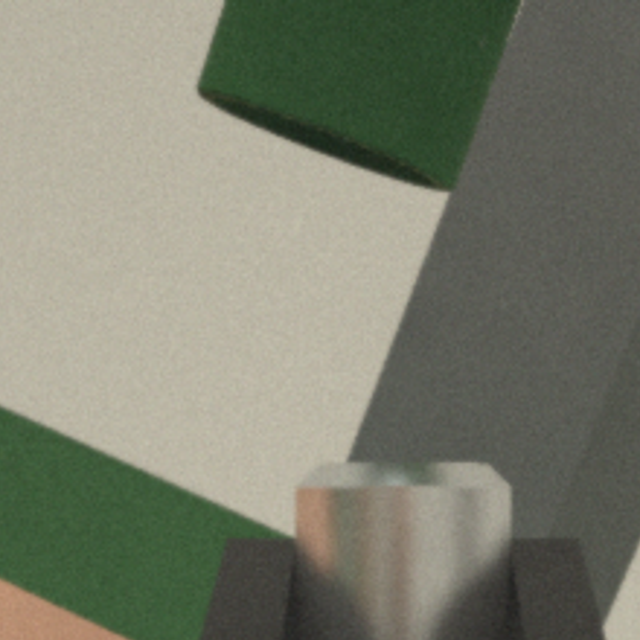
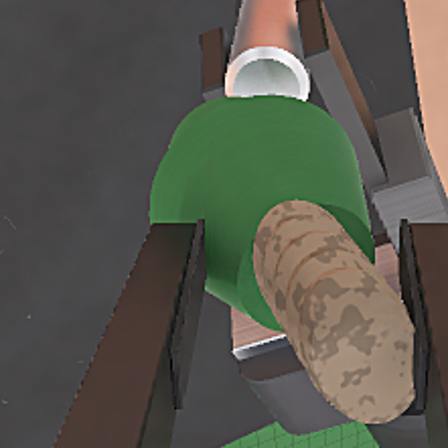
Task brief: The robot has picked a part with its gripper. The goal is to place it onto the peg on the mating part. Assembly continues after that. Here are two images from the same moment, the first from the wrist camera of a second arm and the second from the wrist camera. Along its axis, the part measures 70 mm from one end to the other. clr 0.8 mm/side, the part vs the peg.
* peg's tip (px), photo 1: (402, 464)
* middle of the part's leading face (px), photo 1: (325, 143)
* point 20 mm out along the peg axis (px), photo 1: (402, 229)
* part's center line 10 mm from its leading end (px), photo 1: (364, 28)
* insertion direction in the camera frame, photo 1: [0.00, 0.99, 0.11]
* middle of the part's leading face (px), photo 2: (226, 152)
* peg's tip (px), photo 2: (266, 89)
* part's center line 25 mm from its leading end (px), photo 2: (265, 208)
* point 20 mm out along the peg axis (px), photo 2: (261, 128)
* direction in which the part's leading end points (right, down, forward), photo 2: [-0.35, -0.37, 0.86]
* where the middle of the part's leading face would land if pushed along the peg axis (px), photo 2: (237, 95)
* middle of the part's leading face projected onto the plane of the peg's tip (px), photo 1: (327, 464)
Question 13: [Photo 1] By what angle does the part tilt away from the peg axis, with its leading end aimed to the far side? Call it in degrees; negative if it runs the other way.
6
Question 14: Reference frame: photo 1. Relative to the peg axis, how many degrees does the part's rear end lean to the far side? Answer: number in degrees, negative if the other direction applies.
-6
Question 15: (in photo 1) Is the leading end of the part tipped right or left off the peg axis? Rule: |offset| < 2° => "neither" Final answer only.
left
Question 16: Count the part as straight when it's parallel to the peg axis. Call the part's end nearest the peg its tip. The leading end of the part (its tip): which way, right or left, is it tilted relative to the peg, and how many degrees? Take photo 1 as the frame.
Left, 20°
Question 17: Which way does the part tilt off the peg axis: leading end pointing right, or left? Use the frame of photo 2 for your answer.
left
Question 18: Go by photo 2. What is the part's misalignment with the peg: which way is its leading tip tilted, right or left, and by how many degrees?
Left, 20 degrees
